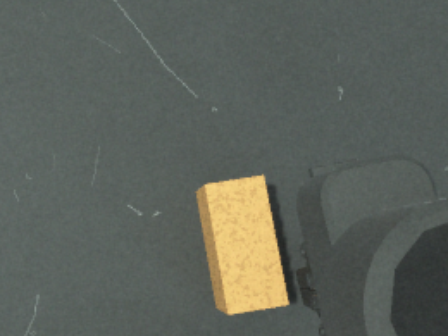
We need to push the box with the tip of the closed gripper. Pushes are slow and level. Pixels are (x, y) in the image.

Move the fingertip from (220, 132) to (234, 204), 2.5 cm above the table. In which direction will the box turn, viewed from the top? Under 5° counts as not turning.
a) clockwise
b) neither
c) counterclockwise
b
